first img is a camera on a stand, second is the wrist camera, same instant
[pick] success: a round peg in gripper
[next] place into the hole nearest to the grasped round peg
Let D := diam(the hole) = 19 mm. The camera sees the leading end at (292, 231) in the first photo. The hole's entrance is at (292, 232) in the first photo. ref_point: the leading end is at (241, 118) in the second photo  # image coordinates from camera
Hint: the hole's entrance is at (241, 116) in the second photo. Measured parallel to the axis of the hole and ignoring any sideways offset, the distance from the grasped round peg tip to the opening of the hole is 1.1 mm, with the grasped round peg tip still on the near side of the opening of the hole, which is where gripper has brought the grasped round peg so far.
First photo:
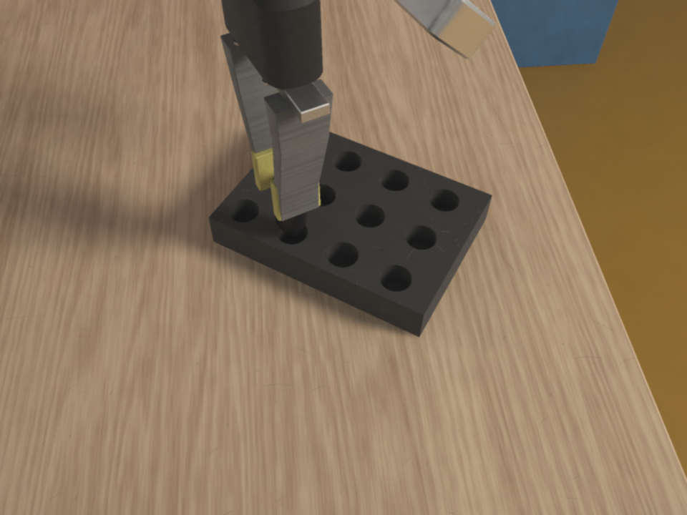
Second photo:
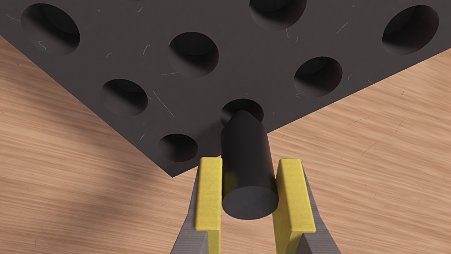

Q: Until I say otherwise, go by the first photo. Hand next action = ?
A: It's lined up and straight, so guide it straight in.
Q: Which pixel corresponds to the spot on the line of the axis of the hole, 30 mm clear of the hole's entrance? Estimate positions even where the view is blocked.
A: (290, 198)
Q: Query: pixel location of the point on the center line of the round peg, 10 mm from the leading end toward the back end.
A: (291, 220)
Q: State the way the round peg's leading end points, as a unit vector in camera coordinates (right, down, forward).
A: [-0.02, 0.61, 0.79]
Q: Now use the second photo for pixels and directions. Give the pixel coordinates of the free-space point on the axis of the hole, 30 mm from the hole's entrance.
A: (246, 169)
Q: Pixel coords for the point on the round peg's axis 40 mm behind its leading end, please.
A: (249, 194)
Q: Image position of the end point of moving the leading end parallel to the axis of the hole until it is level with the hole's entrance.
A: (241, 116)
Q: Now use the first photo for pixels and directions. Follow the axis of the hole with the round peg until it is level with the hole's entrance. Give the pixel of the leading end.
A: (292, 232)
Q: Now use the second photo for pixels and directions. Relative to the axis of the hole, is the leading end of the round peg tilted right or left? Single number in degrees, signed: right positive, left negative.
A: 0
